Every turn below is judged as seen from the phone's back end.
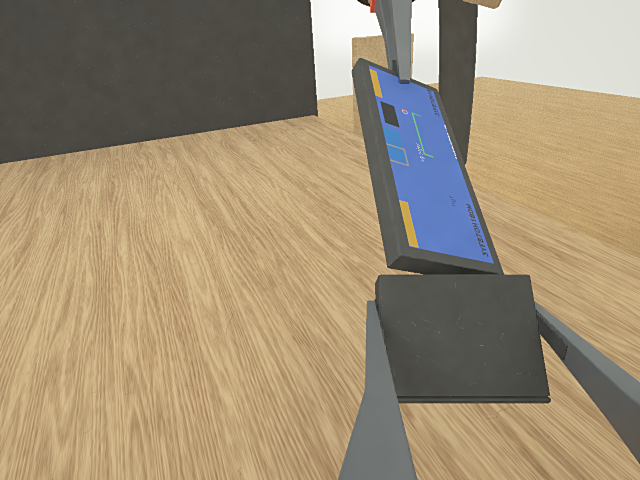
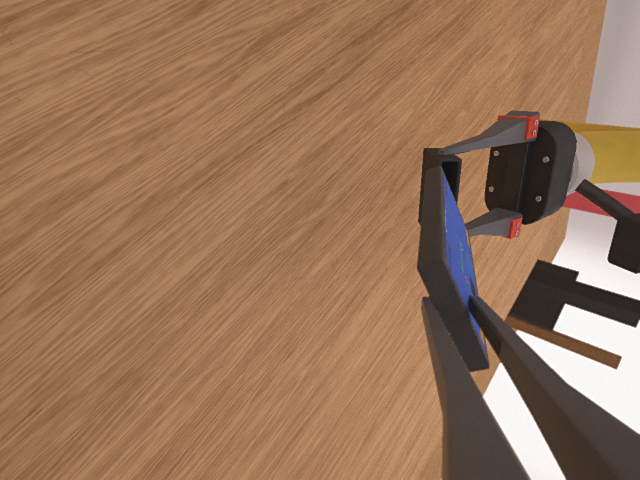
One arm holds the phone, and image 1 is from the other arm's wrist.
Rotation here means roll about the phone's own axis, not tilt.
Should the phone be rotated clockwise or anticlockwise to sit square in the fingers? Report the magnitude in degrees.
Clockwise, 27°
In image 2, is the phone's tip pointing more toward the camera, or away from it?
Away
